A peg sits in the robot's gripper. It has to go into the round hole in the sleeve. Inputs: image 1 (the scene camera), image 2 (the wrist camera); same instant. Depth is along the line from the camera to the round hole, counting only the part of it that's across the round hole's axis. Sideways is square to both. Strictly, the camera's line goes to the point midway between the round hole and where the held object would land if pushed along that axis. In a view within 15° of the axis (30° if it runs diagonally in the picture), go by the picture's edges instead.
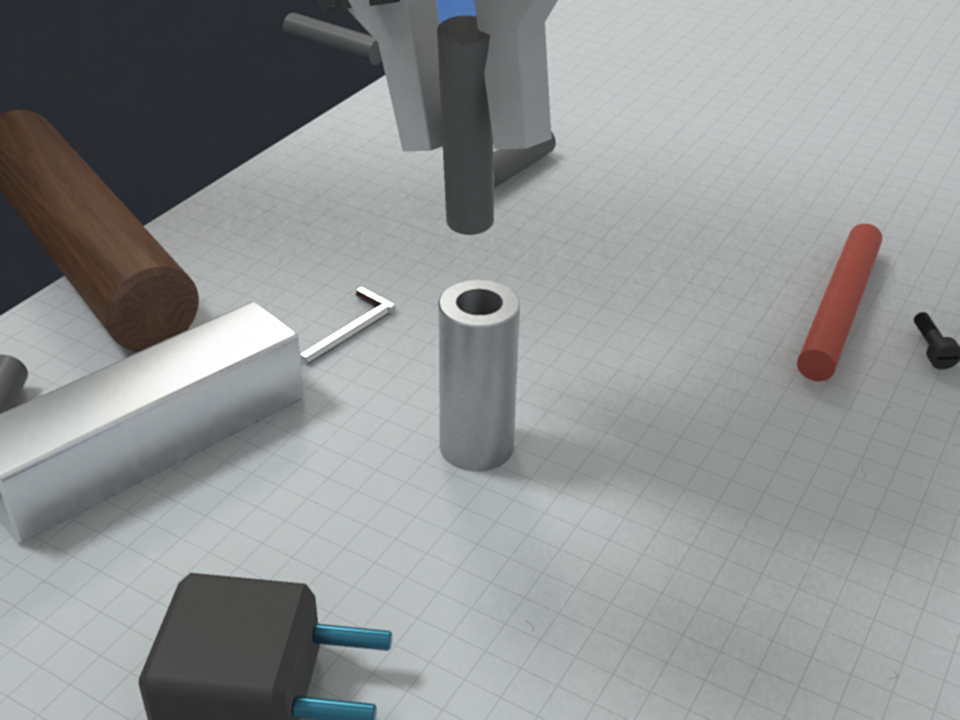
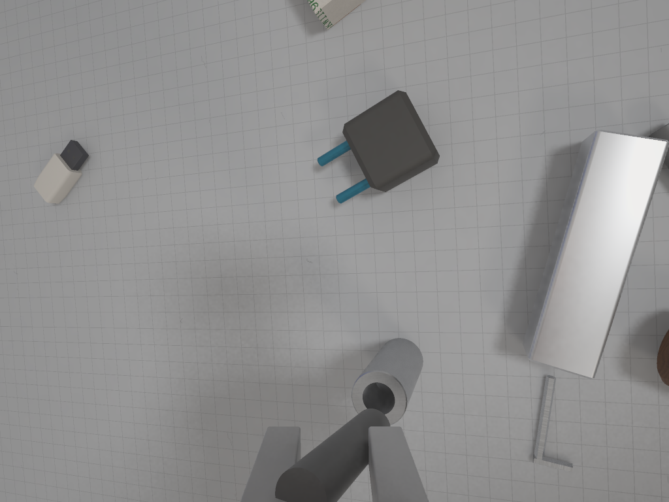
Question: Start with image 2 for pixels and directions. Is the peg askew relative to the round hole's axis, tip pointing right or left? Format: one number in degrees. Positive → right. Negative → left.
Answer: 7.0
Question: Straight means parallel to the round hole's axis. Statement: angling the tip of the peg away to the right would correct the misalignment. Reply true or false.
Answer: false
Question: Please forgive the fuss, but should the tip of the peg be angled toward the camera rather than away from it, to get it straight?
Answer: Yes
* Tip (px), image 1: [470, 219]
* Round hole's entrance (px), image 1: [479, 301]
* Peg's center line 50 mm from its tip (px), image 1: [464, 33]
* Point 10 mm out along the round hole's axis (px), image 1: [480, 268]
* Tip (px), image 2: [372, 427]
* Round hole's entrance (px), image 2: [378, 398]
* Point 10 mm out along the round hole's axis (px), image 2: [372, 409]
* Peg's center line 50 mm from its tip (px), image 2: [302, 496]
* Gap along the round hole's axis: 23 mm
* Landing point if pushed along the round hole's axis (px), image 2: [387, 400]
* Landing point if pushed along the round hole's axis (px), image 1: [469, 297]
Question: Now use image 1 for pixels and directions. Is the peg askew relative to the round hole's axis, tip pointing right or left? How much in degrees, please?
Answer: Right, 1.8°
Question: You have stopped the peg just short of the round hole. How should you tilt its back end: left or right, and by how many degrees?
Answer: Right, 1.8°
